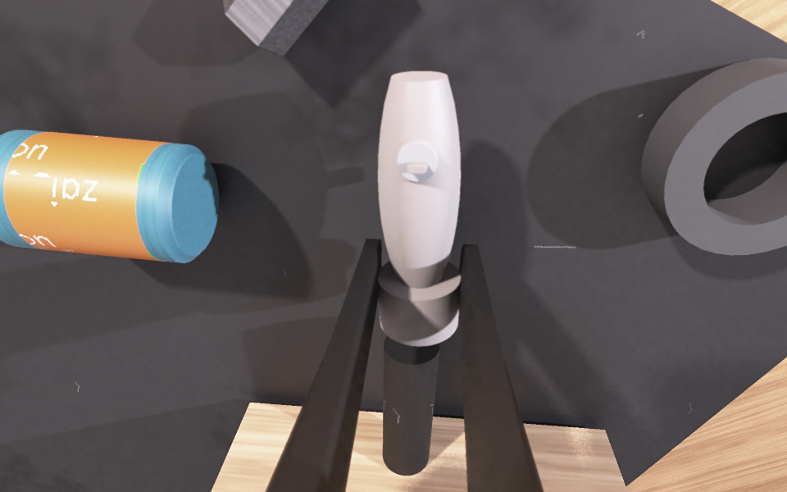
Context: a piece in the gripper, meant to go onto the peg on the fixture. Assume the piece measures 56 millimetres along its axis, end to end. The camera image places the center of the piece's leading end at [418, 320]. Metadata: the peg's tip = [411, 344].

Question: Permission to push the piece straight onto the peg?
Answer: Not yet. Swing the piece's rear end 3° to the right, pivoting on its leading end. Move the piece 1.4 mm to the left and 2.9 mm further from the camera. Then guide it straight on.

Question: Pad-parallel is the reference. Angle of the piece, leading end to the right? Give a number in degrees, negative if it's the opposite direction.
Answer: 3

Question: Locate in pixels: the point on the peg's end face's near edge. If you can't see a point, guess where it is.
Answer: [410, 364]

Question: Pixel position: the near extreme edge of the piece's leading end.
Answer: [417, 347]

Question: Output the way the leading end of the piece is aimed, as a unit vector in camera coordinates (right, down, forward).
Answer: [0.02, 0.85, 0.52]

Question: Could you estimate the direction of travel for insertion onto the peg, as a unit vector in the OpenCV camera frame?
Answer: [-0.02, 0.85, 0.52]

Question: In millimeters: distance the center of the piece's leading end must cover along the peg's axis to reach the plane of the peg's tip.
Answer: 10.4 mm

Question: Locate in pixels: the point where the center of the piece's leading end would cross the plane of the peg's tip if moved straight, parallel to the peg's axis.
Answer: [416, 352]

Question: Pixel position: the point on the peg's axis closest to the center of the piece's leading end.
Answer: [413, 312]
